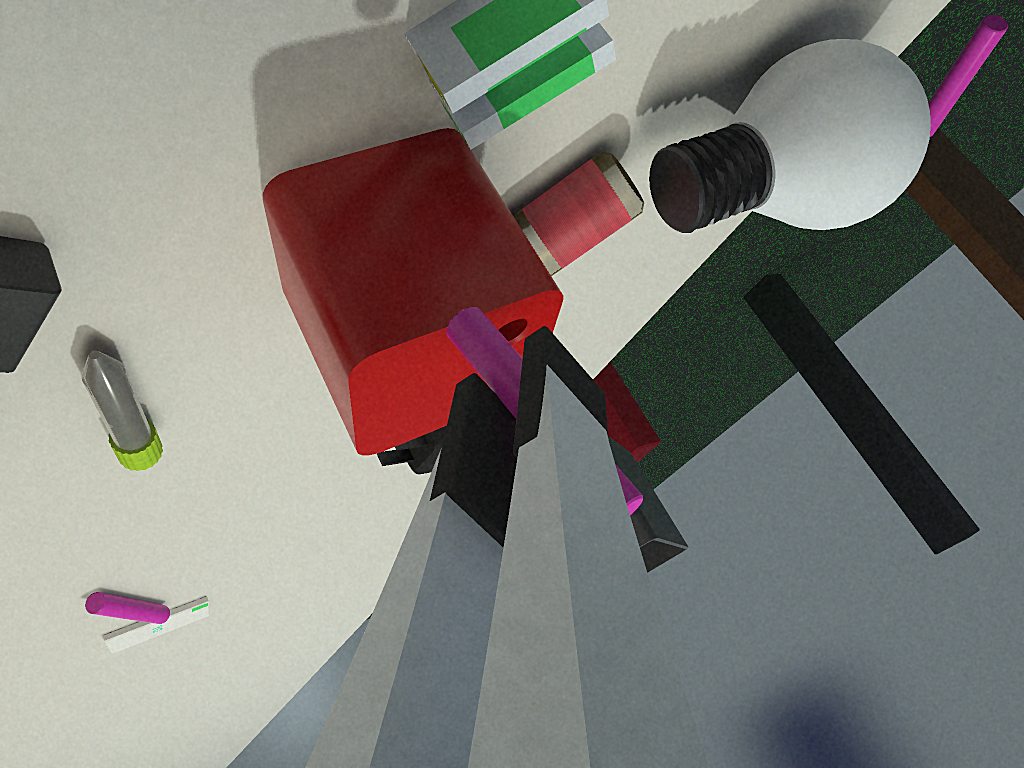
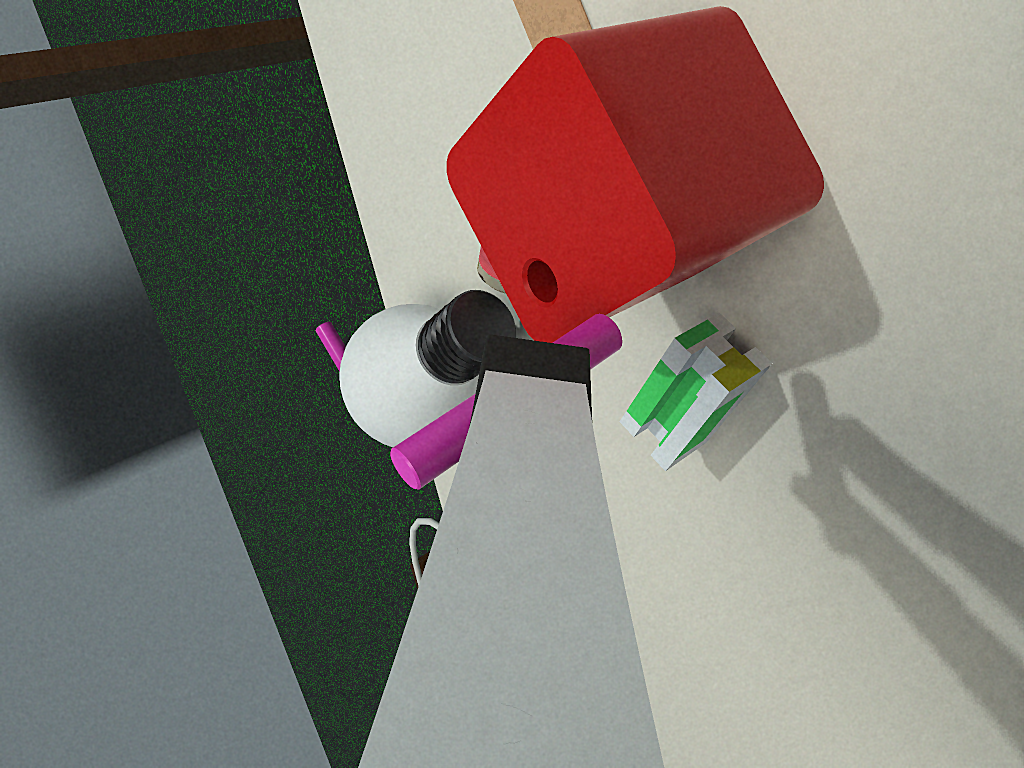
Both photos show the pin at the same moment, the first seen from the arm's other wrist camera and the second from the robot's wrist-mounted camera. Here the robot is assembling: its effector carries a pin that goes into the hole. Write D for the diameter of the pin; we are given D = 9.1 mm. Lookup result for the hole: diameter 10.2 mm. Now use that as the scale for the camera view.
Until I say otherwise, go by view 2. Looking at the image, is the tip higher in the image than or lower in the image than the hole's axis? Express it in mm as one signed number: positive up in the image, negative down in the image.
-16.3
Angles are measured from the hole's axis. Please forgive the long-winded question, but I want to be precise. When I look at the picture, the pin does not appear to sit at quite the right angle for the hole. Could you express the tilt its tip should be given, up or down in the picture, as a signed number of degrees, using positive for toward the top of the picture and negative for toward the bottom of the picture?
-7°
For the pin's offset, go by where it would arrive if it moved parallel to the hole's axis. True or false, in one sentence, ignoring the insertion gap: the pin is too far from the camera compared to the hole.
False, it is not too far from the camera.
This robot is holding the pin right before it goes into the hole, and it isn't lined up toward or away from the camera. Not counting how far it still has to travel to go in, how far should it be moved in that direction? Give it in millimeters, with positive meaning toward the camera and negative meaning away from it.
-16.7 mm
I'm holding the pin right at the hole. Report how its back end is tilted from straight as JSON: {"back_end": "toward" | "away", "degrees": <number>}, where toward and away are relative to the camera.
{"back_end": "away", "degrees": 8}
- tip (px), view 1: [462, 321]
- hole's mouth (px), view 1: [510, 334]
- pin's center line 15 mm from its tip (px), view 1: [503, 369]
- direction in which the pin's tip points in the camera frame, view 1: [-0.59, -0.69, 0.41]
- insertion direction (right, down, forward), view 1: [-0.46, -0.81, 0.37]
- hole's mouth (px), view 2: [539, 282]
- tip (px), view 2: [607, 331]
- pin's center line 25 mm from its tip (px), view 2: [521, 390]
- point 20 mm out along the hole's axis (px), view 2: [473, 310]
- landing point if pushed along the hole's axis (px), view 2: [614, 328]
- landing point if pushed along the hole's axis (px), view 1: [458, 314]
